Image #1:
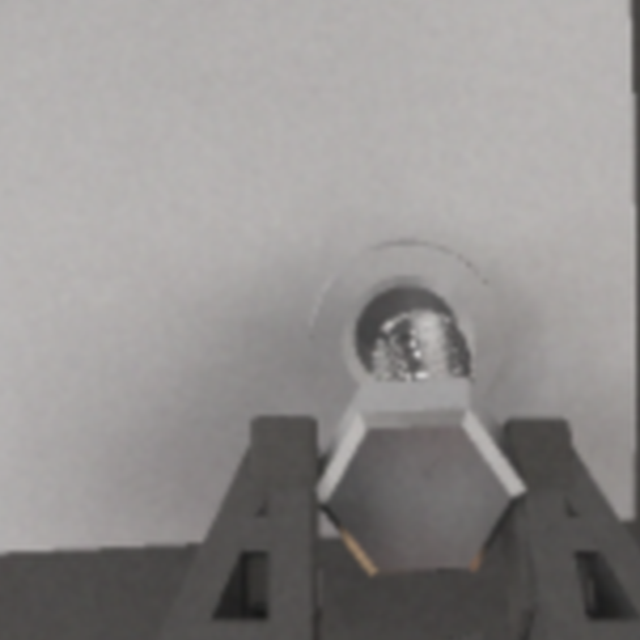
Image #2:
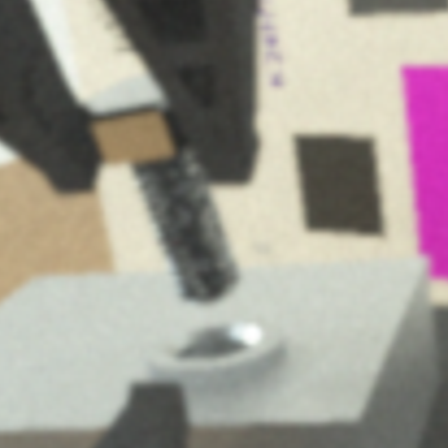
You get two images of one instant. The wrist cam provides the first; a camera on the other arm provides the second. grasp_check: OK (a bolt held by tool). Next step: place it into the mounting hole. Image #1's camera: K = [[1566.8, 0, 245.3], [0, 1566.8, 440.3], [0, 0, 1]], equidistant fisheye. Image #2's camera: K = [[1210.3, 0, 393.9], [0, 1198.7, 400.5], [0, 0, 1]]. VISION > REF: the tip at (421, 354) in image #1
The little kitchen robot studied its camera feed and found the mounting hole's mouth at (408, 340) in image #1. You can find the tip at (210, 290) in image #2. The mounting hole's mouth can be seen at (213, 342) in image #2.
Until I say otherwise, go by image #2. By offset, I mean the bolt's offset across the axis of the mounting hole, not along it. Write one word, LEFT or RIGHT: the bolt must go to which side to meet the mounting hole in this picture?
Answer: LEFT
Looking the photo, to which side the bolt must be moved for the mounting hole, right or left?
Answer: Left
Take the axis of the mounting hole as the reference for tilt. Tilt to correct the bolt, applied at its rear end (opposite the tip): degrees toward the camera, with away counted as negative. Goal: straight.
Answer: -7°
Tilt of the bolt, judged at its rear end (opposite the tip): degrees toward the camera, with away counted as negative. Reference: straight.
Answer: 7°
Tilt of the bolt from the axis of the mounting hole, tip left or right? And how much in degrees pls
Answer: right, 9°
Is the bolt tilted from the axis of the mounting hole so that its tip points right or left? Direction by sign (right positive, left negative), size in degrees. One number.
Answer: 9
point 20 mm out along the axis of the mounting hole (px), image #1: (425, 388)
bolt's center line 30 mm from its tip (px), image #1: (418, 498)
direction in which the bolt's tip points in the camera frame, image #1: [0.11, -0.45, 0.89]
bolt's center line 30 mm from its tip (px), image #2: (139, 90)
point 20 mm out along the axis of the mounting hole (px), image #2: (190, 209)
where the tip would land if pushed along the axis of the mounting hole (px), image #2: (219, 341)
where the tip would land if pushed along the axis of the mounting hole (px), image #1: (415, 337)
